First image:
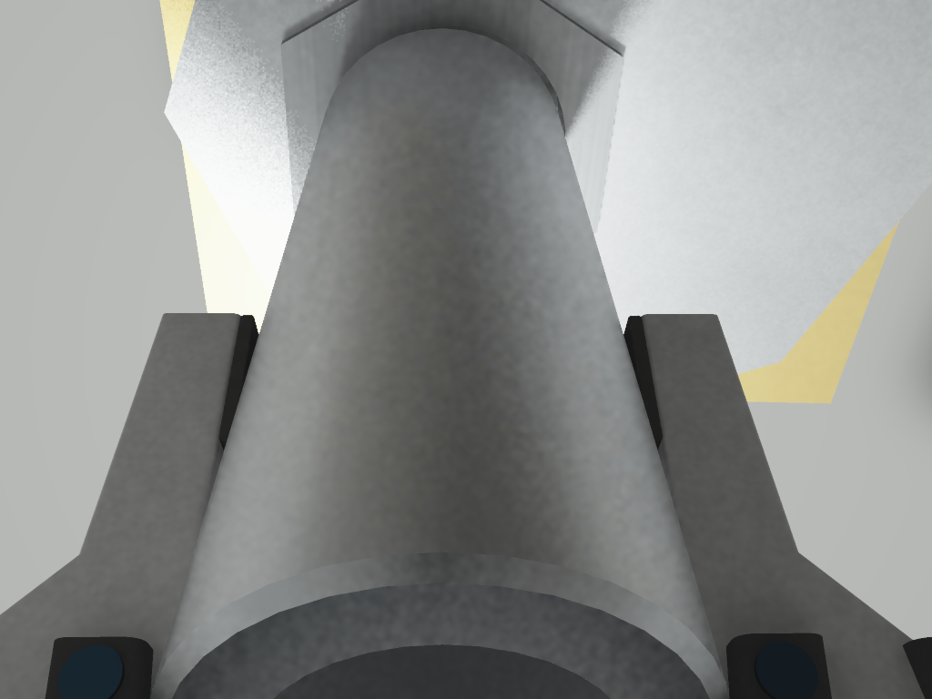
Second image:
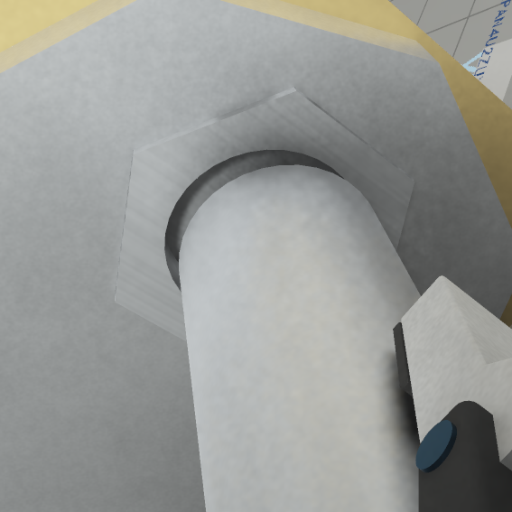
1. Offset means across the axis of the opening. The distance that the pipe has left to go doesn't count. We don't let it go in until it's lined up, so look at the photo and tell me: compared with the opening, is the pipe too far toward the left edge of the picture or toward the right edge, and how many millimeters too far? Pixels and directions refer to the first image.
Toward the left edge, 1 mm
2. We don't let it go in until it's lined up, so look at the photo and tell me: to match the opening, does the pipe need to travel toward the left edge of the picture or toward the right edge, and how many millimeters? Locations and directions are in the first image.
Toward the right edge, 1 mm
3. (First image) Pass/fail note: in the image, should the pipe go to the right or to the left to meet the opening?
To the right
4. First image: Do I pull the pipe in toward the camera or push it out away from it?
Push it out away from the camera, 2 mm.
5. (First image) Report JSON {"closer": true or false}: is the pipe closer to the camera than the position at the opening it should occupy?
{"closer": true}
